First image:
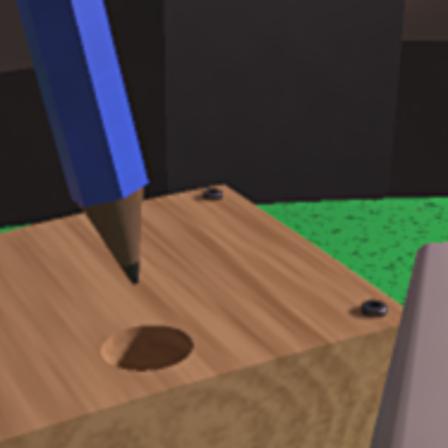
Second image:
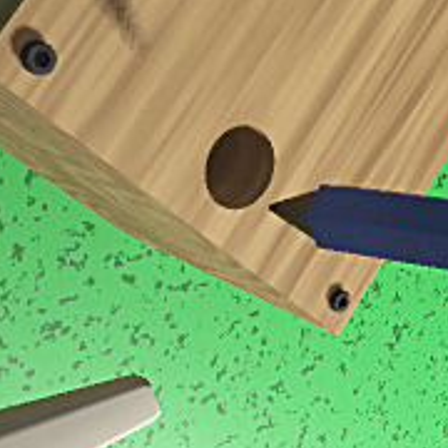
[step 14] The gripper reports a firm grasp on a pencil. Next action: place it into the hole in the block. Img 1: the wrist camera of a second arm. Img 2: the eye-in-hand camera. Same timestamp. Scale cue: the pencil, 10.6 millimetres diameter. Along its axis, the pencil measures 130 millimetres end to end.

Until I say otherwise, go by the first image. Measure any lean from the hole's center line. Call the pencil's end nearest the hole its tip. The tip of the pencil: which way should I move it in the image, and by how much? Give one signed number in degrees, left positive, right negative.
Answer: 11°

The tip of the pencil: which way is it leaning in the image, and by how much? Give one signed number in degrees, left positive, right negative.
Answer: -11°

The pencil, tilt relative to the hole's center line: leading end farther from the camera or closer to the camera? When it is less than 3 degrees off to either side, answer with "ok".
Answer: Closer

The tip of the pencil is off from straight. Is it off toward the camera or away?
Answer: toward

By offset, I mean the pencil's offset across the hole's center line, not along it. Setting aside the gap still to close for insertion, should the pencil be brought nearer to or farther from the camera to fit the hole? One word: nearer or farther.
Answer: farther

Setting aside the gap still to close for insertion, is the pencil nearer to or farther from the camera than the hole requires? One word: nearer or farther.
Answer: nearer
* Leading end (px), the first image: (135, 283)
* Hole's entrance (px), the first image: (147, 347)
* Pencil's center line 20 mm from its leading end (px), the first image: (98, 149)
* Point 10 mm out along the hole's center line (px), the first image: (143, 288)
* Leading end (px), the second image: (271, 207)
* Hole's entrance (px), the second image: (240, 167)
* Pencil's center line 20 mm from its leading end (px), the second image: (361, 220)
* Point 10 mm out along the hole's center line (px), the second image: (283, 185)
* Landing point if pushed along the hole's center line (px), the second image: (212, 182)
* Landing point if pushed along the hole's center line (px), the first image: (140, 366)
